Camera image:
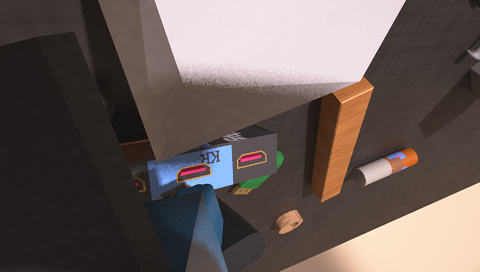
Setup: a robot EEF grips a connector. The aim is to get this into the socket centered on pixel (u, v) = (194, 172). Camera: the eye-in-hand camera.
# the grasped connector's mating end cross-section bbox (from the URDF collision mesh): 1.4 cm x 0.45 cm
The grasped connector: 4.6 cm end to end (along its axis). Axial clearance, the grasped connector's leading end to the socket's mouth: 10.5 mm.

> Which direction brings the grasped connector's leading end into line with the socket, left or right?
Right

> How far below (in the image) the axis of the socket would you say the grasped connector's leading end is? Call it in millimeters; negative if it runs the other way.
3

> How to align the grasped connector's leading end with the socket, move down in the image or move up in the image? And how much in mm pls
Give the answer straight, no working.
3 mm up

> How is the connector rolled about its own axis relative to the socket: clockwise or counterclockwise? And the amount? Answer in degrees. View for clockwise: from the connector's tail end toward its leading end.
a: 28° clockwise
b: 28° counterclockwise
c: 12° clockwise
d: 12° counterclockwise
d

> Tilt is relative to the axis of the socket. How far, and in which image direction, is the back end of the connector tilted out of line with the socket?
2° to the right

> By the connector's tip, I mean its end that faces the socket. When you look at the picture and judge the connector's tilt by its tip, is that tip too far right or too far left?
The tip is too far left.
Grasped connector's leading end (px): (173, 193)
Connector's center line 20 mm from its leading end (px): (193, 216)
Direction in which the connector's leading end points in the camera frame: [-0.52, -0.22, 0.83]
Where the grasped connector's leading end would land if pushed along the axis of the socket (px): (165, 184)
